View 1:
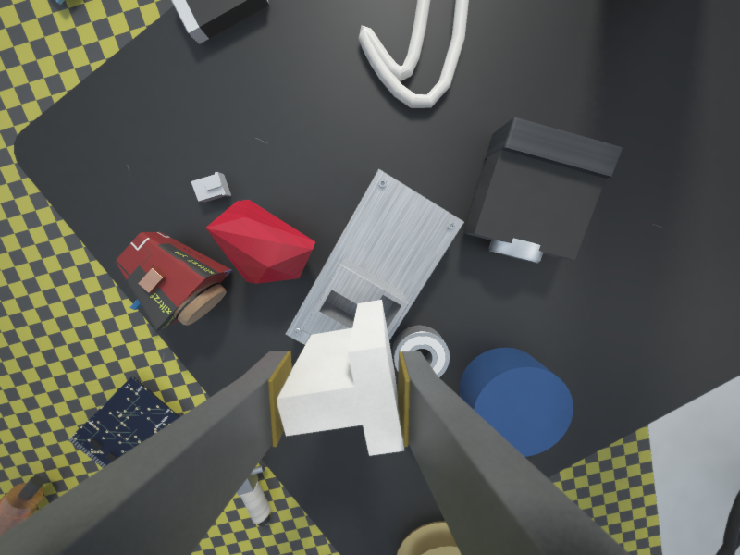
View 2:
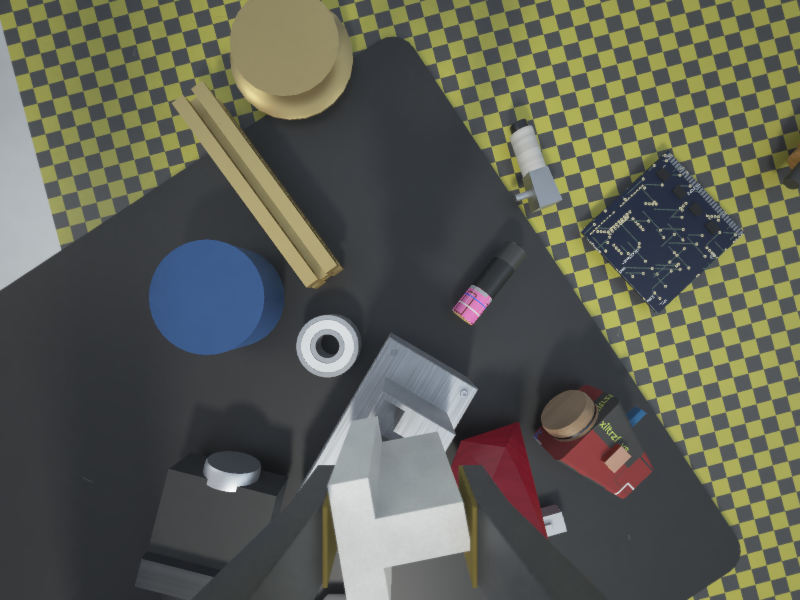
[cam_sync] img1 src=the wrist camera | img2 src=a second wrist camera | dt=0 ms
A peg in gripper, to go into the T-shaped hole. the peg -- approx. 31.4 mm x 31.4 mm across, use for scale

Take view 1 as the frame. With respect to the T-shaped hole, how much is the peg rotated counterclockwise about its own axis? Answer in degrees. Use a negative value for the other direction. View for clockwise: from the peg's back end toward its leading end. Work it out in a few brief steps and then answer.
Across its leading end, its midline runs from (314,347) to (388,335)
Matched to the T-shaped hole, that would run from (317,323) to (383,359)
So it's rolled about 41° counterclockwise
Answer: 41
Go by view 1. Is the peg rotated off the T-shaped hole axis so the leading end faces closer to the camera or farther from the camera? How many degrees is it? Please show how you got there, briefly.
If it were straight, the peg would be seen about 23° from end-on
It's seen about 25° from end-on
Its back end leans 25 - 23 = 2° farther from the camera, so its leading end points closer to the camera
Answer: 2 deg closer
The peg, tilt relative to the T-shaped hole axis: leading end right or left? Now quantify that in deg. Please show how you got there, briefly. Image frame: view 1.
Leading end at (351,341)
30 mm back along its center line: (342,382)
If it were straight, that would be at (344,379)
The difference has a component of 1.3 px left
At about 3.2 px/mm, that's 1.3 / 3.2 = 0.4 mm
Its back end leans asin(0.4 / 30) = 1° that way, so its leading end points right
Answer: 1 deg right
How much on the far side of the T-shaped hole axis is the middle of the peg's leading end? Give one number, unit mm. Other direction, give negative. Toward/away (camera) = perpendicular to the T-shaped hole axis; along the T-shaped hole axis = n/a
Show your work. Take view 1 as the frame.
View 1: leading end at (351,341), T-shaped hole at (355,317)
View 2: leading end at (399,454), T-shaped hole at (397,449)
Let g be the gap along the axis, d the offset away from view 1's camera, and s the offset to the right in view 1
s ≈ 0.1 mm
In view 1 it looks 10.2 mm out along the axis: 0.31 g + 0.95 d = 10.2
In view 2 it looks 1.5 mm out along the axis: 0.44 g - 0.89 d - 0.14 s = 1.5
Solving: g = 15.2 mm, d = 5.8 mm
Answer: 5.8
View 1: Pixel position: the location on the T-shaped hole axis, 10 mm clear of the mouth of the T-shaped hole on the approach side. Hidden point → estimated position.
(353,324)
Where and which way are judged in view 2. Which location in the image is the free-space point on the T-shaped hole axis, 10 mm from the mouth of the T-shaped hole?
(397,462)
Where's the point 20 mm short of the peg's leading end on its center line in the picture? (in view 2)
(401,484)
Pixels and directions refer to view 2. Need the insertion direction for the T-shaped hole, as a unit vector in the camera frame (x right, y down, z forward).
[0.00, 0.00, 1.00]
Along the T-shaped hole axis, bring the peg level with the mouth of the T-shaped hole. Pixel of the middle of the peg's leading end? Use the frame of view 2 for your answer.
(399,436)
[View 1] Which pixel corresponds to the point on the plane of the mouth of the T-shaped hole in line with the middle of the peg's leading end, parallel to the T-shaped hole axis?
(353,329)
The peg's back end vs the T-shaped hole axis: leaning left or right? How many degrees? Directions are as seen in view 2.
1 deg right
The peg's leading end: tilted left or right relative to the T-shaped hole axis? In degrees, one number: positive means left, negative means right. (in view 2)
1
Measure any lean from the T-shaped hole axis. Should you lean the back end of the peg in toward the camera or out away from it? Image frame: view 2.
away
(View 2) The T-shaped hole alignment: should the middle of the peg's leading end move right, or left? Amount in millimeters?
0.9 mm left
